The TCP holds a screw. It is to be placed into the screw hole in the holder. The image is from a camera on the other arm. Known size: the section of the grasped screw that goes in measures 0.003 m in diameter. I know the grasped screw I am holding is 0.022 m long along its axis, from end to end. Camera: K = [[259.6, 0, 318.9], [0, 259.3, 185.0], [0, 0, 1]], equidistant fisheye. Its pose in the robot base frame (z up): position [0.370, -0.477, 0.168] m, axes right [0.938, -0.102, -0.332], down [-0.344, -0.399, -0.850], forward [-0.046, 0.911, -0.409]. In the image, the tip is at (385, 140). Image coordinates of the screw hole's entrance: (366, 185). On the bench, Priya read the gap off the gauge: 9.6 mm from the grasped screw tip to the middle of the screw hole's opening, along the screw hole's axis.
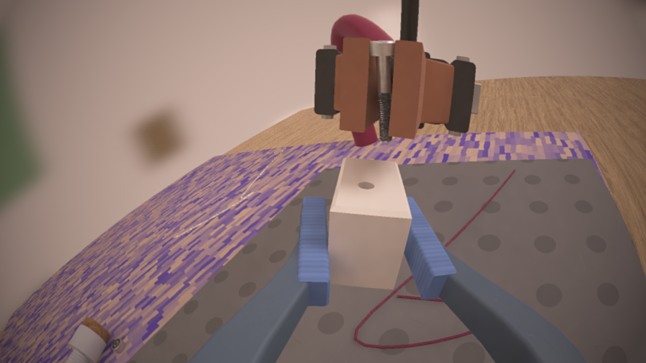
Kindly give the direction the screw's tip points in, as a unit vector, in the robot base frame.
[-0.20, 0.15, -0.97]
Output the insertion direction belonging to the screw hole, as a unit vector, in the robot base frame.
[-0.34, 0.04, -0.94]
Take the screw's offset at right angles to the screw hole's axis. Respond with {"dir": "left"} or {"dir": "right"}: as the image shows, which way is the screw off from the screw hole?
{"dir": "right"}
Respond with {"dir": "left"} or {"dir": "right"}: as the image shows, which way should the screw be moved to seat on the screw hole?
{"dir": "left"}
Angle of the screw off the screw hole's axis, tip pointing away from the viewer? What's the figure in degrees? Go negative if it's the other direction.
9
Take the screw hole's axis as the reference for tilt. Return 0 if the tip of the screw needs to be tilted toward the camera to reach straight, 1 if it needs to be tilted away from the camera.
0
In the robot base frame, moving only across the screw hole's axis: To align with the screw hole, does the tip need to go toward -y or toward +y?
-y
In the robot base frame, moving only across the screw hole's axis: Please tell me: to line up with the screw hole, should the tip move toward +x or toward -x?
-x
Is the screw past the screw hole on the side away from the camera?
Yes
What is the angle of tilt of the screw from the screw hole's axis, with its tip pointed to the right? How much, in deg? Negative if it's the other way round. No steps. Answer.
6
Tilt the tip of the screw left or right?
Left
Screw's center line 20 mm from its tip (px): (382, 49)
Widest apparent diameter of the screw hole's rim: 17 px
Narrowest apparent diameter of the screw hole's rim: 7 px
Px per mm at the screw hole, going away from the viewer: 1.9
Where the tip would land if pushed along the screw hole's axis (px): (381, 178)
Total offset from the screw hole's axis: 5.8 mm
